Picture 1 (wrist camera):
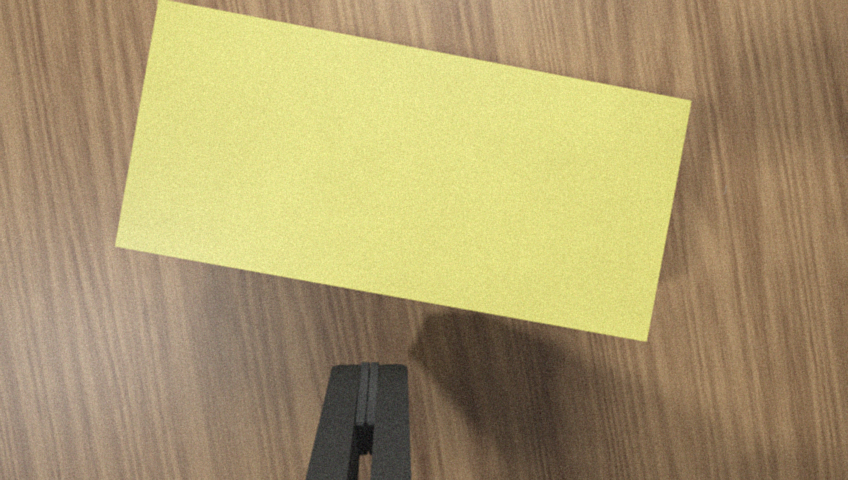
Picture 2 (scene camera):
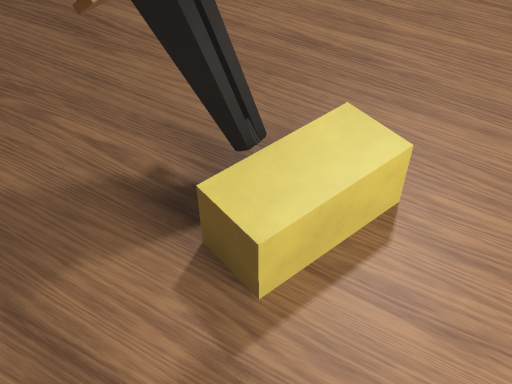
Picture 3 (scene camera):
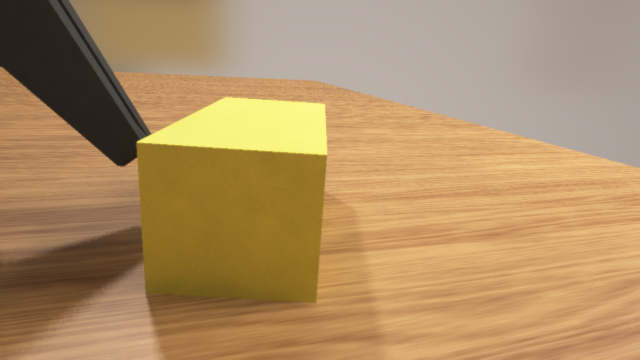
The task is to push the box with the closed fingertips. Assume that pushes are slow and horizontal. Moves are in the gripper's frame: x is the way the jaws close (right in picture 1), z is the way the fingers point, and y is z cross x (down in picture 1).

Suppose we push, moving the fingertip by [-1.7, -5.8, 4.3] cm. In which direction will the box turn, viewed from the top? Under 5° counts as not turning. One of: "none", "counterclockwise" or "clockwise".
clockwise
